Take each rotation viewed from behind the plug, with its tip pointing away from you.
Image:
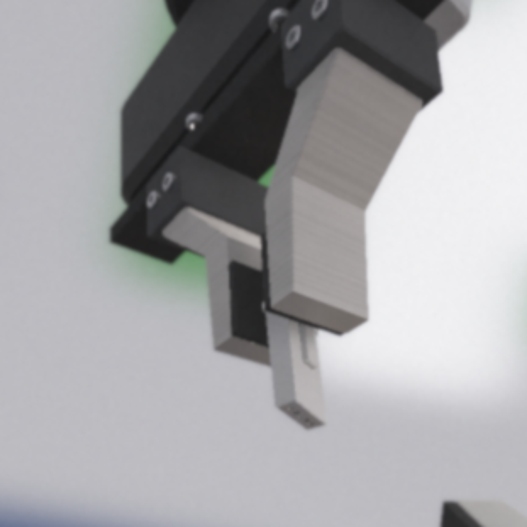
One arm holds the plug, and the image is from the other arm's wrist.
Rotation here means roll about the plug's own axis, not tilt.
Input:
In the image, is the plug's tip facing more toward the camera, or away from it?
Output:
toward
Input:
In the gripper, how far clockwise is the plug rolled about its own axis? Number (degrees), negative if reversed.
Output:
-23
